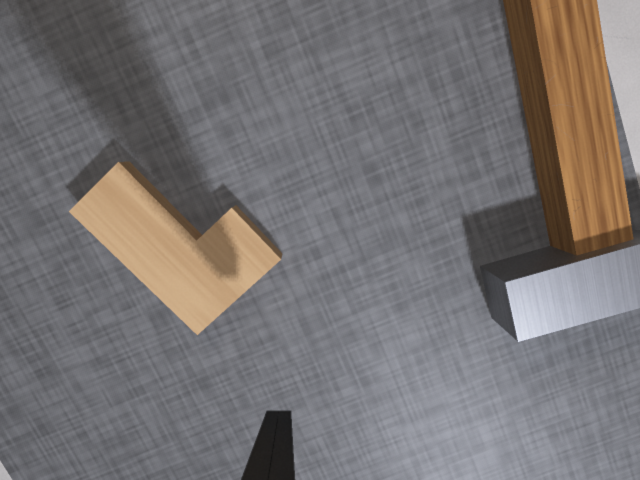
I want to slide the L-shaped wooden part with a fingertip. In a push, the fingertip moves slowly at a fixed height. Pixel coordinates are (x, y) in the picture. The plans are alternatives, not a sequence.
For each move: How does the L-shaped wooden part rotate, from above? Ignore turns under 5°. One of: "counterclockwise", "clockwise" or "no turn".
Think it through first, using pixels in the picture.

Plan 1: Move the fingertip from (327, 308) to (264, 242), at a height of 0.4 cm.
Center of mass: (180, 248)
Looking along the push, its line passes 2.8 cm right of the center of mass.
Pushing on the right turns it counterclockwise.
Answer: counterclockwise

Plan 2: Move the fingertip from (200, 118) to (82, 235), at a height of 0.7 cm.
Center of mass: (180, 248)
Looking along the push, its line passes 3.2 cm right of the center of mass.
Pushing on the right turns it counterclockwise.
Answer: counterclockwise

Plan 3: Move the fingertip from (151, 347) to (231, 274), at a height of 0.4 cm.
Center of mass: (180, 248)
Looking along the push, its line passes 2.3 cm right of the center of mass.
Pushing on the right turns it counterclockwise.
Answer: counterclockwise

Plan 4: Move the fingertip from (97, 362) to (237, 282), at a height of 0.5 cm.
Center of mass: (180, 248)
Looking along the push, its line passes 2.5 cm right of the center of mass.
Pushing on the right turns it counterclockwise.
Answer: counterclockwise

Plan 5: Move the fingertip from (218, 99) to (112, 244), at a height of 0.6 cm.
Center of mass: (180, 248)
Looking along the push, its line passes 2.3 cm right of the center of mass.
Pushing on the right turns it counterclockwise.
Answer: counterclockwise
